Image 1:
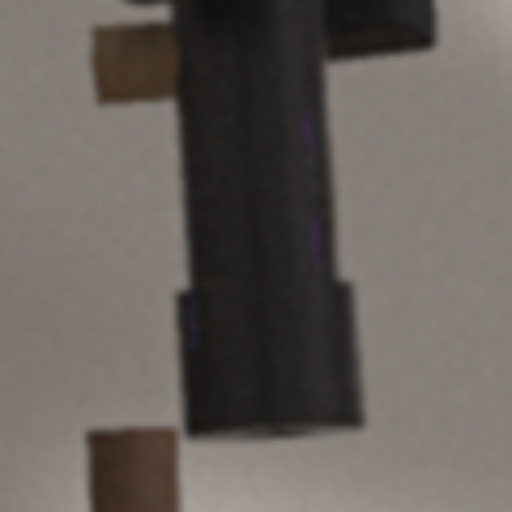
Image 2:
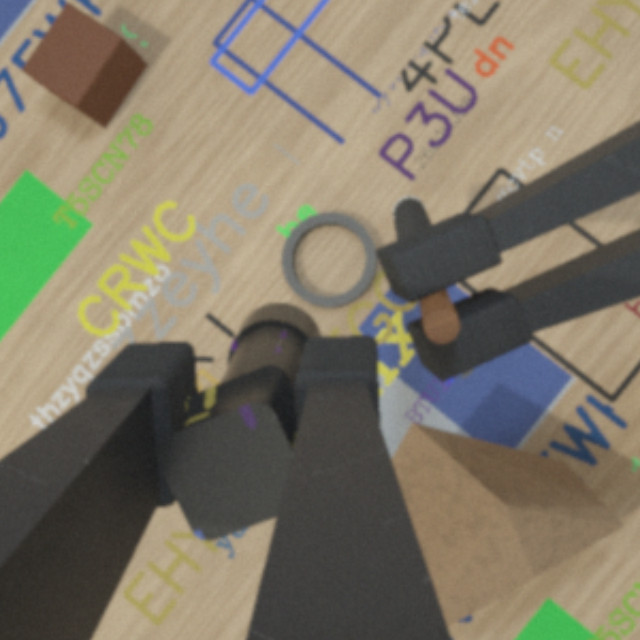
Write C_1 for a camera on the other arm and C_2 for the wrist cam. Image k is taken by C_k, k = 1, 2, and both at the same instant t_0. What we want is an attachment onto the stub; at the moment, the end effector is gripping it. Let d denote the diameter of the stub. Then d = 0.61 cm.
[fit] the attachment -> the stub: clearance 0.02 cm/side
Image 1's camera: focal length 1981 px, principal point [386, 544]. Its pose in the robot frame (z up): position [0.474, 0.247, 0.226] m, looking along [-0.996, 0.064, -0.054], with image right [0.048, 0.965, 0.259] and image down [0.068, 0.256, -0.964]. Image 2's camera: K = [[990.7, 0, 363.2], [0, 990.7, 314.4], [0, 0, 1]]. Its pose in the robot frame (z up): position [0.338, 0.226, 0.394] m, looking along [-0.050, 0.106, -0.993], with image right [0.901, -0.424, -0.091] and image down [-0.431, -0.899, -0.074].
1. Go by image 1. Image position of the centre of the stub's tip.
[132, 429]
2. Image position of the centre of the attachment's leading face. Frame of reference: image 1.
[275, 434]
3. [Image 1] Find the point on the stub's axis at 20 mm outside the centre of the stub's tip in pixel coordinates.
[120, 130]
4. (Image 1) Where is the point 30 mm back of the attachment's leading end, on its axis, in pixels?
[250, 63]
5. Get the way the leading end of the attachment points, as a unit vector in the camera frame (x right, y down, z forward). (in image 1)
[0.07, 1.00, -0.01]
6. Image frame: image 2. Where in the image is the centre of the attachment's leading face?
[280, 343]
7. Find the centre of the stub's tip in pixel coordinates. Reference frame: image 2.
[441, 326]
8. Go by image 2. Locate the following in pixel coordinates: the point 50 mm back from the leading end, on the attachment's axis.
[238, 456]
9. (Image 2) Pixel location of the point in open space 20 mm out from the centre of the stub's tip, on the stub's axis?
[450, 355]
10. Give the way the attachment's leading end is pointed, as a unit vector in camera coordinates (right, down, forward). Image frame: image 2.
[0.02, -0.25, 0.97]
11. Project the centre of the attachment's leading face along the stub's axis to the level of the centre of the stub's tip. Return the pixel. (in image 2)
[280, 342]
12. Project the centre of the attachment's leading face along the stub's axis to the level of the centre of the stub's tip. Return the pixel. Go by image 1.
[275, 439]
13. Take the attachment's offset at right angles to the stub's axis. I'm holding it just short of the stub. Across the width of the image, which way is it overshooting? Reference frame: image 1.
To the right.
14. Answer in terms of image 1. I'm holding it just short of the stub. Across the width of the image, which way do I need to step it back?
To the left.
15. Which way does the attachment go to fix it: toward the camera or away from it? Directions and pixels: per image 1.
Toward the camera, 26 mm.
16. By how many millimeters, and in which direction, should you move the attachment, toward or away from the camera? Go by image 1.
26 mm toward the camera
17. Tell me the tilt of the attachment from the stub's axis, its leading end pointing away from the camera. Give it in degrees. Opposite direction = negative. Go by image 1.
-2
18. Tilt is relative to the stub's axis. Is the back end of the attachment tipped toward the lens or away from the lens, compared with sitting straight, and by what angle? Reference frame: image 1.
Away from the lens, 2°
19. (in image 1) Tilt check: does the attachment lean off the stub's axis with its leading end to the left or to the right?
Right
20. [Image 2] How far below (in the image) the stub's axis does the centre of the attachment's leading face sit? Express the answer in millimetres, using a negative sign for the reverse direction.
+3
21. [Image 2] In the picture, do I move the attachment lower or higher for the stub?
Move it higher in the picture.
